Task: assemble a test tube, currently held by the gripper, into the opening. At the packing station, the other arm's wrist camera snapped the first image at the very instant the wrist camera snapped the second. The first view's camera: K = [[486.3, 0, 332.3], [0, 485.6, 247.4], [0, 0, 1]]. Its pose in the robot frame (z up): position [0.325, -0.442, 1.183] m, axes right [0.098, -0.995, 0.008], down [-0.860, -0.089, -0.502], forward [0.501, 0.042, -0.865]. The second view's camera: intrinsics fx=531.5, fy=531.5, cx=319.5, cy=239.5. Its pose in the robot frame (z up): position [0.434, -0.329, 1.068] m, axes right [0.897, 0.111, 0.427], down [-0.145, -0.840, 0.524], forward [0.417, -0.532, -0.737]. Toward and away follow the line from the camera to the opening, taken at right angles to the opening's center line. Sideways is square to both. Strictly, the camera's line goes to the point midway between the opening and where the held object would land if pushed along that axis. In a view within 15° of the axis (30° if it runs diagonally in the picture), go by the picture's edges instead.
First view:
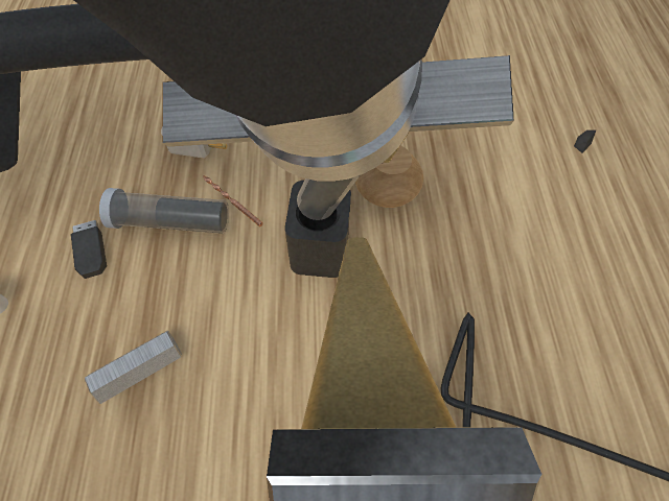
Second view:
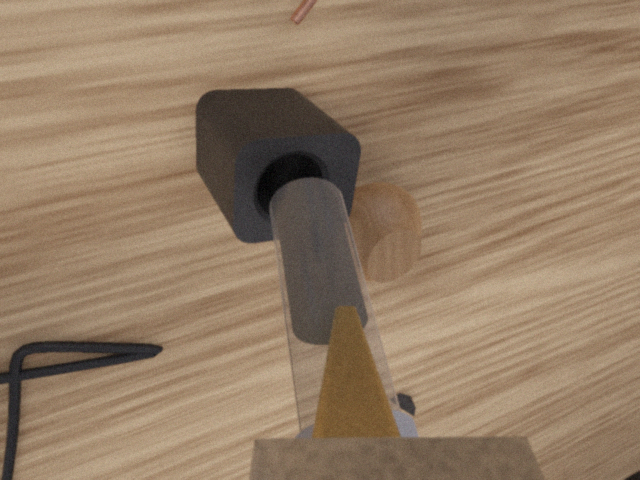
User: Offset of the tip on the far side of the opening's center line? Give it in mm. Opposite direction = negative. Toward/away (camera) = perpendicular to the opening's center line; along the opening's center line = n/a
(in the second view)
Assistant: -1.0
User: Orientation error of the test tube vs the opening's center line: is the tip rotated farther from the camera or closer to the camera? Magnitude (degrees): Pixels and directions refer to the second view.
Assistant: closer, 2°
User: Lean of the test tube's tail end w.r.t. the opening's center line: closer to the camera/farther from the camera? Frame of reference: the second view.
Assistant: farther
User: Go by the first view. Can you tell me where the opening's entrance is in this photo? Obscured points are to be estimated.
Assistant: (318, 212)
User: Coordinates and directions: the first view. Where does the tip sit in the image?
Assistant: (316, 201)
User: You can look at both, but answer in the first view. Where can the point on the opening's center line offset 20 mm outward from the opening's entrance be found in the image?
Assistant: (317, 194)
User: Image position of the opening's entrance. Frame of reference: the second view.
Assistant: (292, 189)
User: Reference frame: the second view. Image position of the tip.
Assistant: (306, 203)
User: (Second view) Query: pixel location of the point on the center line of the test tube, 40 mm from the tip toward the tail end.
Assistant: (325, 298)
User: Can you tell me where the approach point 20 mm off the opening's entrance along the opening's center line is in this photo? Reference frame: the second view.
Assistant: (316, 216)
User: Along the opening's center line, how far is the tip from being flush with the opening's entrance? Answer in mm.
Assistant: 12.5 mm
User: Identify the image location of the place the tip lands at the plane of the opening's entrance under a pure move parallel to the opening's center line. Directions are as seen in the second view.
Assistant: (291, 187)
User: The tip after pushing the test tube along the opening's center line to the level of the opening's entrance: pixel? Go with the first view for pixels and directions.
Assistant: (316, 212)
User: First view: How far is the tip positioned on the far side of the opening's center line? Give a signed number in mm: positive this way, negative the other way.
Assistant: -0.3
